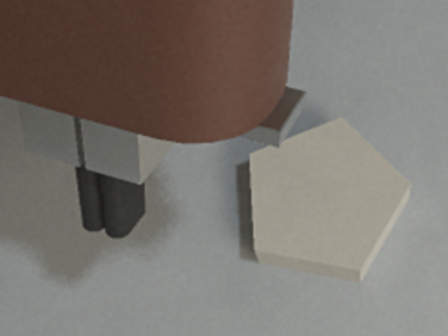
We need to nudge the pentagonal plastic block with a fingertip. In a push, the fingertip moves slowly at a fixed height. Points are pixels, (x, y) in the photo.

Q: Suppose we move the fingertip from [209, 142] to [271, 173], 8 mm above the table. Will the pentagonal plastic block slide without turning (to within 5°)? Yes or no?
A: Yes
